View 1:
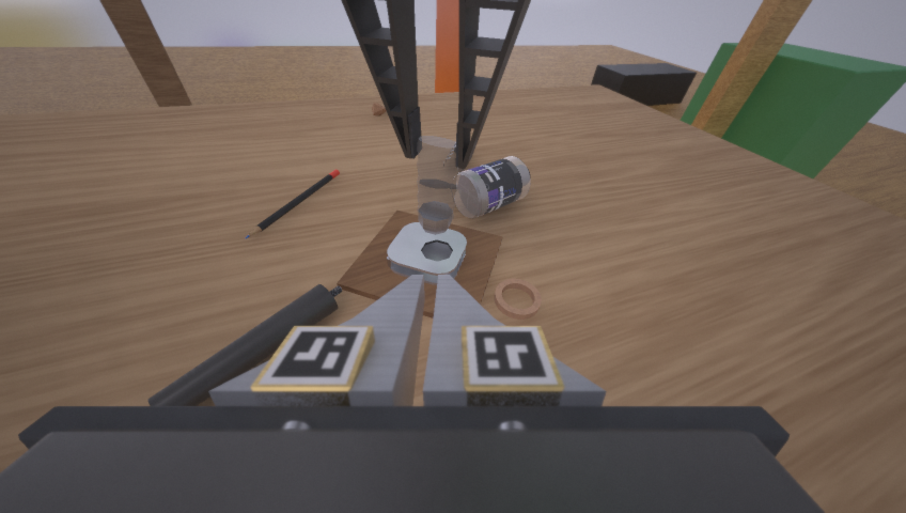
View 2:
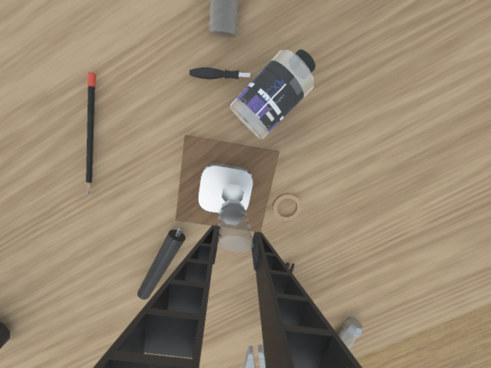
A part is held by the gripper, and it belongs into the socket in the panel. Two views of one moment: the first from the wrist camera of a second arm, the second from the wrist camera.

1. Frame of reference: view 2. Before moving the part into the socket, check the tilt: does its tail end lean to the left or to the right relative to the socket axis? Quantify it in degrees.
right, 1°
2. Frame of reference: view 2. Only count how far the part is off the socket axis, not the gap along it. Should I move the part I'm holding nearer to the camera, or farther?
I should move it nearer.
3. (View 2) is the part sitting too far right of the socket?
no
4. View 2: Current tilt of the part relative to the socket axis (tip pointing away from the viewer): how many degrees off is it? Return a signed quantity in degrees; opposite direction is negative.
-1
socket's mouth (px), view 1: (437, 250)
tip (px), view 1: (434, 226)
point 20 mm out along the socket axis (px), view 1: (437, 231)
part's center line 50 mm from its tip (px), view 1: (437, 166)
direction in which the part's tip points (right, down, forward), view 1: [-0.08, 0.72, 0.69]
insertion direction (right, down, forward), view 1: [-0.06, 0.72, 0.69]
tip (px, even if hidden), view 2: (232, 208)
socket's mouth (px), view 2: (232, 194)
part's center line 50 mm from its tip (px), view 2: (234, 232)
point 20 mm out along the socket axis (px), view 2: (233, 200)
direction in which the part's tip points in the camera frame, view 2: [-0.06, -0.29, 0.95]
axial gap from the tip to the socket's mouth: 29.0 mm
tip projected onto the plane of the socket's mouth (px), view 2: (231, 198)
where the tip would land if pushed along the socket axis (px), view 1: (434, 253)
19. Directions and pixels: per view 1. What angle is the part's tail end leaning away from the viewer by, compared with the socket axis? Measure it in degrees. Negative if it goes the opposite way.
-1
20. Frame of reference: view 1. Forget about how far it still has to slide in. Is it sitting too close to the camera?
Yes
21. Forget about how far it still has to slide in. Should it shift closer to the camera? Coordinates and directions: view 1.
No
